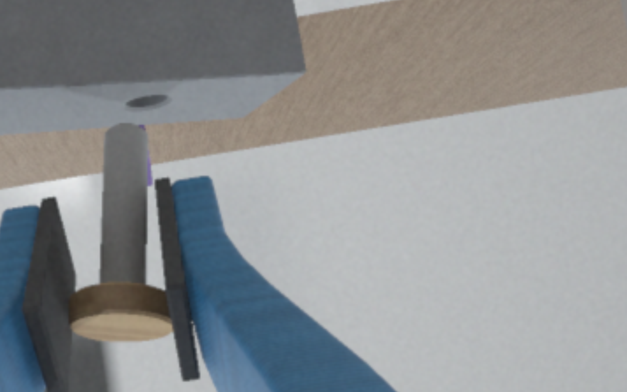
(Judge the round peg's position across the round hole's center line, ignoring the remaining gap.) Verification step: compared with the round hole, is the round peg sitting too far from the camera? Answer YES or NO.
NO
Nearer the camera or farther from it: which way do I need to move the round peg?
Farther from it.
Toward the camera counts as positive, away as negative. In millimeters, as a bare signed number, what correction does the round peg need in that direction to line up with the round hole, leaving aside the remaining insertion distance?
-12
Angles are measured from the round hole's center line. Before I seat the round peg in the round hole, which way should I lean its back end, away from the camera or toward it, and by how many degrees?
Away from the camera, by 17 degrees.
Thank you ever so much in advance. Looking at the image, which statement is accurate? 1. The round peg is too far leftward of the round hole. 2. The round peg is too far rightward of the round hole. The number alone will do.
1
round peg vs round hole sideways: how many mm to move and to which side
4 mm, right
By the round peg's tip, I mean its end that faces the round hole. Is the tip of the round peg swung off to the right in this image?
Yes.
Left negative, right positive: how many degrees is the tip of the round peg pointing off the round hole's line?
8°
